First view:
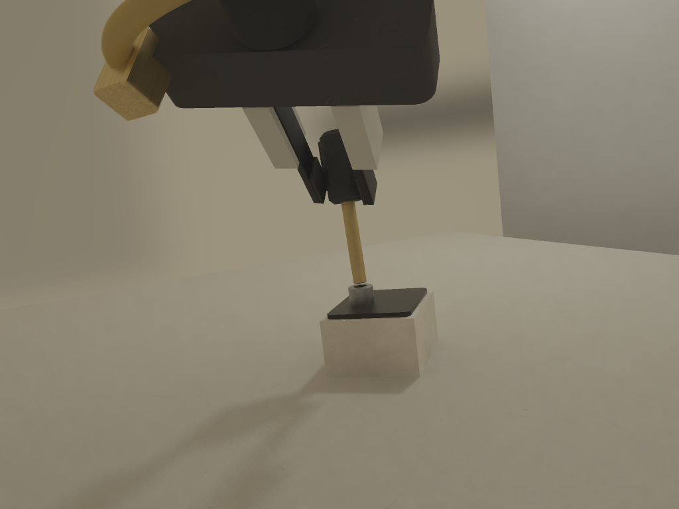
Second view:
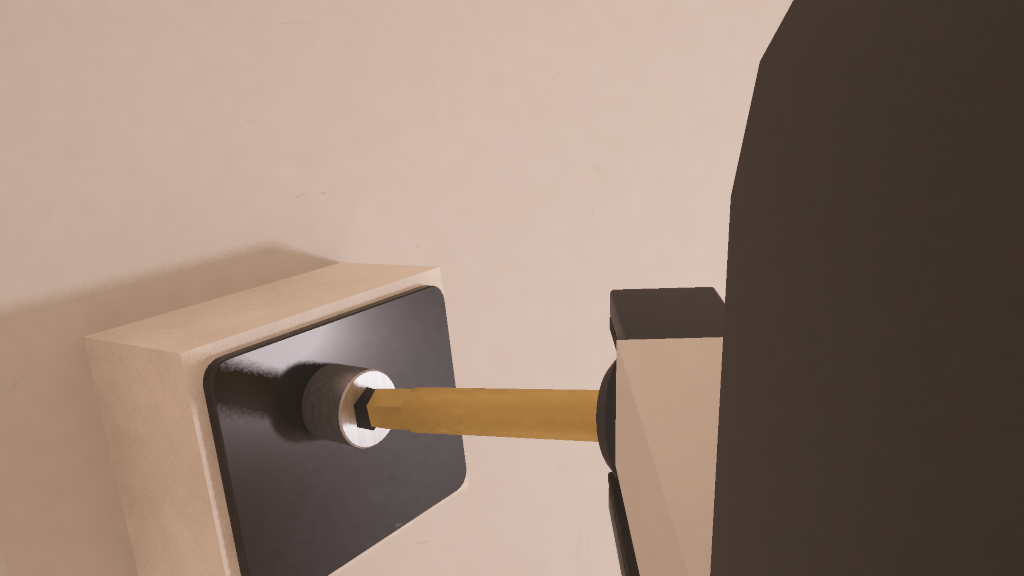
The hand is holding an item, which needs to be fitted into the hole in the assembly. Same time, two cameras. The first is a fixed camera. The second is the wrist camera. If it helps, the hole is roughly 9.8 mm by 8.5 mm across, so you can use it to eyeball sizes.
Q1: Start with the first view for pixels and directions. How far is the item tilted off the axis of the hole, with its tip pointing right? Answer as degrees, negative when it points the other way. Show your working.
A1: Tip at (360, 283)
50 mm back along its center line: (349, 209)
If it were straight, that would be at (351, 209)
The difference has a component of 2.8 px left
At about 1.5 px/mm, that's 2.8 / 1.5 = 1.9 mm
Its rear end leans asin(1.9 / 50) = 2° that way, so its tip points right
=> 2
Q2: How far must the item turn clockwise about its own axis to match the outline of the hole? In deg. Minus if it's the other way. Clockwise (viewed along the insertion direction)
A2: 2
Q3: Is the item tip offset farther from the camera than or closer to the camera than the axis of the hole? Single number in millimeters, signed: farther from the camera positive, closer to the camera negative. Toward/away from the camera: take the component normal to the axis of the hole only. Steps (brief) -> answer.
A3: The first view: tip at (360, 283), hole at (360, 286)
The second view: tip at (379, 408), hole at (370, 408)
Let g be the gap along the axis, d the offset away from the first view's camera, and s the offset to the right in the first view
s ≈ 0.2 mm
In the first view it looks 2.0 mm out along the axis: 0.98 g + 0.2 d = 2.0
In the second view it looks -0.4 mm across the axis (down is positive): -0.71 d + 0.7 s = -0.4
Solving: g = 1.9 mm, d = 0.8 mm
=> 0.8
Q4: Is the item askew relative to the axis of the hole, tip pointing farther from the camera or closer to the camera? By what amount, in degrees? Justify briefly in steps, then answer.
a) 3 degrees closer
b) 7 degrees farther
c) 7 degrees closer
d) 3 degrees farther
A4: If it were straight, the item would be seen about 79° from end-on
It's seen about 86° from end-on
Its rear end leans 86 - 79 = 7° farther from the camera, so its tip points closer to the camera
=> c
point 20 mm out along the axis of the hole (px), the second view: (441, 422)
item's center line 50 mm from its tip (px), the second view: (593, 415)
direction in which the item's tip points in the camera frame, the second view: [-0.85, 0.05, 0.53]
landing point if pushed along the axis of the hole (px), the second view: (372, 407)
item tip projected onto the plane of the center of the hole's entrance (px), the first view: (360, 285)
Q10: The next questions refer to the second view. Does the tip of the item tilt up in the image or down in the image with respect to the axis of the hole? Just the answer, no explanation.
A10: down
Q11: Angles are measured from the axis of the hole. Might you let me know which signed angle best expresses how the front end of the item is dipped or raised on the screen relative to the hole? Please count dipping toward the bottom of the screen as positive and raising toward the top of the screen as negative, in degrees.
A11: +7°
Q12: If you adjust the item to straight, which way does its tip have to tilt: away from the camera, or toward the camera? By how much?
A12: Away from the camera, 4 degrees
